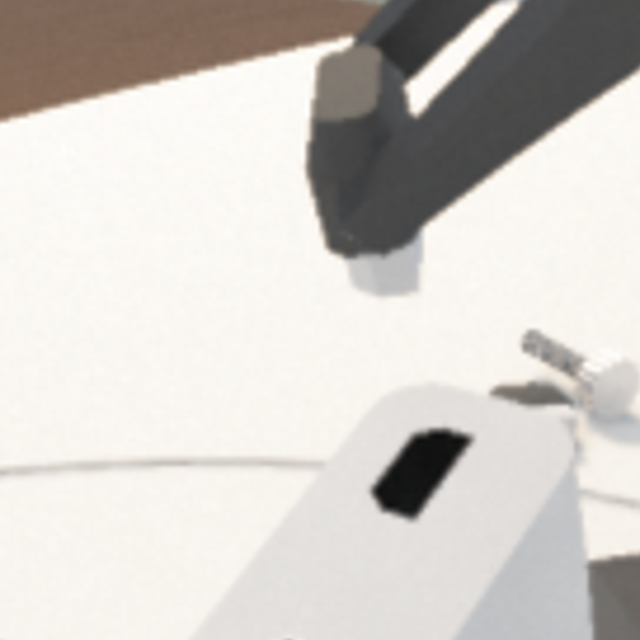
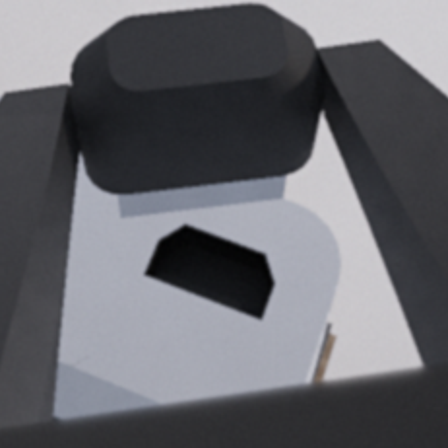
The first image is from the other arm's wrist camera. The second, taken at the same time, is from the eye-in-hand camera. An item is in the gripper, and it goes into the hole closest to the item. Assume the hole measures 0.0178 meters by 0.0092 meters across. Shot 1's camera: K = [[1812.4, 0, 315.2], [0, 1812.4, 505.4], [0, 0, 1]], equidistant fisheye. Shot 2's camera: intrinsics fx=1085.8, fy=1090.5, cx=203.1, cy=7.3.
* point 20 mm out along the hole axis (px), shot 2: (212, 215)
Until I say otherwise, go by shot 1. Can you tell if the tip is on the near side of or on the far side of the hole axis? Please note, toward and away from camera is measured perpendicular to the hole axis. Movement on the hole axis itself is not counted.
near side
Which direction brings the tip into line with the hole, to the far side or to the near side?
far side
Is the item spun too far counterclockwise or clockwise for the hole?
Counterclockwise
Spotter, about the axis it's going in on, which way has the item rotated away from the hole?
Counterclockwise
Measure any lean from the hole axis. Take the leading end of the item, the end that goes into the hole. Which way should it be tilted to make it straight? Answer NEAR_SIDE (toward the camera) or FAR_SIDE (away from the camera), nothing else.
FAR_SIDE
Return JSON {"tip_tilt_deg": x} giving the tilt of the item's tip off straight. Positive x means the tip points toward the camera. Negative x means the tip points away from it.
{"tip_tilt_deg": 2}
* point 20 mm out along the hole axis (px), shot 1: (395, 366)
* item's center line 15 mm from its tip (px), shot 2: (197, 105)
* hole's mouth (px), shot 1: (418, 469)
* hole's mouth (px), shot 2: (213, 267)
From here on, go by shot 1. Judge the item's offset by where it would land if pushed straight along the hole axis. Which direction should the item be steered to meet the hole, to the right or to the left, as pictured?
It should be steered to the left.
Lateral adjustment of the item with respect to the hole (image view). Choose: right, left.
Left
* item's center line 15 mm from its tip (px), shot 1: (364, 158)
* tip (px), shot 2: (197, 171)
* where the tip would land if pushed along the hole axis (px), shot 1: (436, 477)
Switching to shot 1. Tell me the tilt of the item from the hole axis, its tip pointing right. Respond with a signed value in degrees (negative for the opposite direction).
1
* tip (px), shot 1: (388, 255)
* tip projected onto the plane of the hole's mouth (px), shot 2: (204, 286)
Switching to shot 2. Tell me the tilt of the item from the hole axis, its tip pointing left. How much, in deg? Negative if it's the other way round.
1
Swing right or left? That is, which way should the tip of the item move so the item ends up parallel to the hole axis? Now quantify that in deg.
1° right
